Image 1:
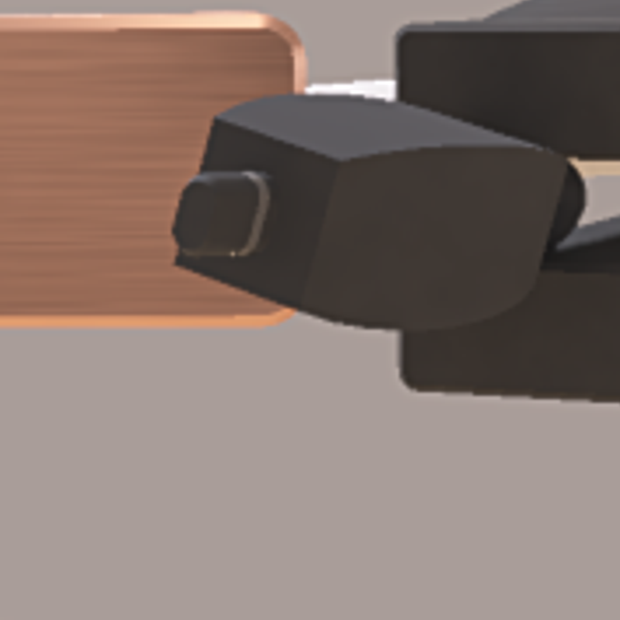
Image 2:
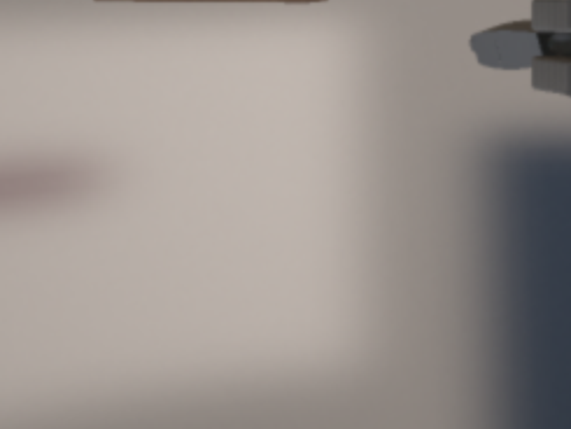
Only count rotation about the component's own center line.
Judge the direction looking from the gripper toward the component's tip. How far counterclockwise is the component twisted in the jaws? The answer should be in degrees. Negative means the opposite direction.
+16
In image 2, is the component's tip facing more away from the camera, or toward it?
away
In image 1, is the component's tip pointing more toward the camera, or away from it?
toward
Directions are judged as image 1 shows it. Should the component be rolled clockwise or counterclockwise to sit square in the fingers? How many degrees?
16 degrees counterclockwise
